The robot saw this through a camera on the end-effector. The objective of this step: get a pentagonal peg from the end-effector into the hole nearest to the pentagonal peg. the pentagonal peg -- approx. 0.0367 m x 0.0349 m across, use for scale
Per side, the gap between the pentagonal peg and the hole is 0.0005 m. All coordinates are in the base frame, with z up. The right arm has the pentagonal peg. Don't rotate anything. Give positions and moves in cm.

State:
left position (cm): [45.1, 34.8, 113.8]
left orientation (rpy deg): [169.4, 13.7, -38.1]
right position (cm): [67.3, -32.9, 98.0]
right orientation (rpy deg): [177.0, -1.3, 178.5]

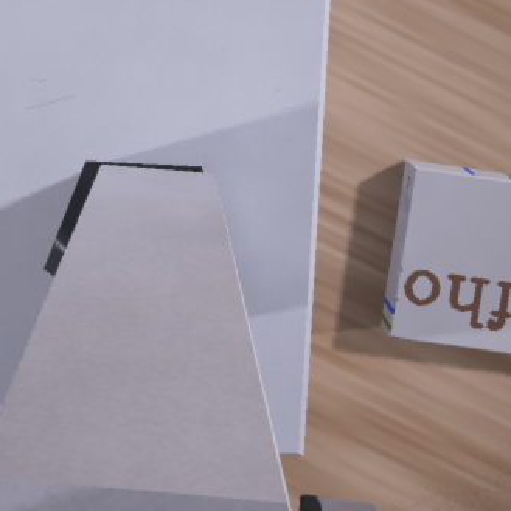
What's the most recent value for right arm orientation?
[177.0, -1.3, 178.5]

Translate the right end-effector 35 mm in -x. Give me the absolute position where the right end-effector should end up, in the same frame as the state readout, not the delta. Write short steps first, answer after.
Now at [67.3, -32.9, 98.0]
Move by [-3.5, 0.0, 0.0]
x: 67.3 - 3.5 = 63.8
y: -32.9 + 0.0 = -32.9
z: 98.0 + 0.0 = 98.0
=> [63.8, -32.9, 98.0]
